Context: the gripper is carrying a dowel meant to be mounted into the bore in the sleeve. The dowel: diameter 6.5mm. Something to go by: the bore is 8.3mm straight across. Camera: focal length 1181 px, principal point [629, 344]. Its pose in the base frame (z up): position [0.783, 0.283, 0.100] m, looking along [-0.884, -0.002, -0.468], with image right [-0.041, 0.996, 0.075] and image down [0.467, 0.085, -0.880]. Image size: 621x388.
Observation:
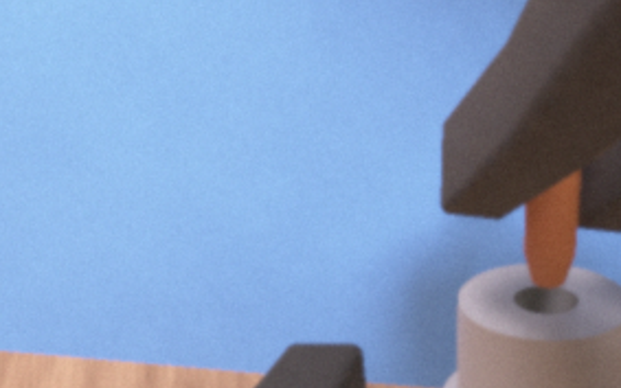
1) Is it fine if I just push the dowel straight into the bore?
Yes. It's lined up and straight, so guide it straight in.
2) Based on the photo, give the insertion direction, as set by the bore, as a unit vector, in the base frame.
[0.00, 0.00, -1.00]
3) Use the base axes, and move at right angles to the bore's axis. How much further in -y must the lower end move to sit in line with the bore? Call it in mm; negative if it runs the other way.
0.2
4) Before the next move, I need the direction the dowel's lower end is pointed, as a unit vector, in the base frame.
[0.00, 0.00, -1.00]
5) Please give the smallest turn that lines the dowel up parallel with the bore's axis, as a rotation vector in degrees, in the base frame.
[0, 0, 0]
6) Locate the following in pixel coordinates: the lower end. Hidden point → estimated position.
[548, 280]
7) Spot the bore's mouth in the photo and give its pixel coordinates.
[546, 299]
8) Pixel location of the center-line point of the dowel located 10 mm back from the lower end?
[551, 205]
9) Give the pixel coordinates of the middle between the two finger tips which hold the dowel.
[538, 177]
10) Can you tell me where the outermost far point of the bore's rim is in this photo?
[546, 285]
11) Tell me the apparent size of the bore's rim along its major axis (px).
65
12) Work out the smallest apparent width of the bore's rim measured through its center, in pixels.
29
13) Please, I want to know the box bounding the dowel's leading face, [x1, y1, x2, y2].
[531, 273, 565, 287]
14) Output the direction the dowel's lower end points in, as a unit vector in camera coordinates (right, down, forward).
[-0.07, 0.88, 0.47]
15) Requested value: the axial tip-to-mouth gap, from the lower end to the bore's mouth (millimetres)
2.9
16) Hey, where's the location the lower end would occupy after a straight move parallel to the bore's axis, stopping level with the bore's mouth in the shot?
[547, 301]
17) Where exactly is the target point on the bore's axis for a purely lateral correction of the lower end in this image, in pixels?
[547, 278]
